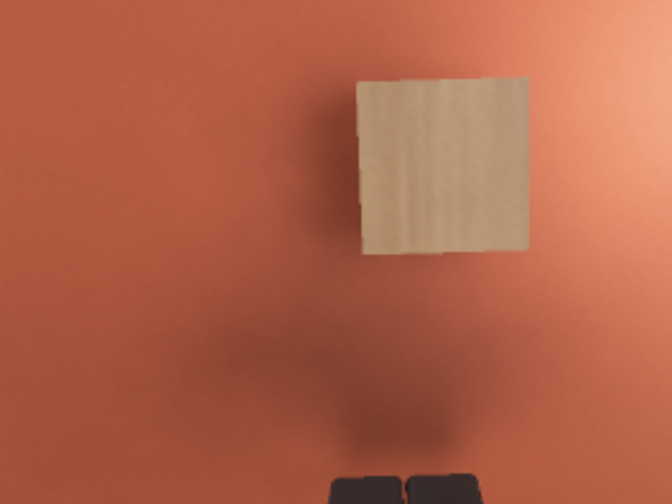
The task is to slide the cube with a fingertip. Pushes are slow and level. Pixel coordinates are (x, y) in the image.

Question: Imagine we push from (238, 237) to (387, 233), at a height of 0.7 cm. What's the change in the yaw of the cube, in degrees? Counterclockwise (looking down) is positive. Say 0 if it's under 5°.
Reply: 42
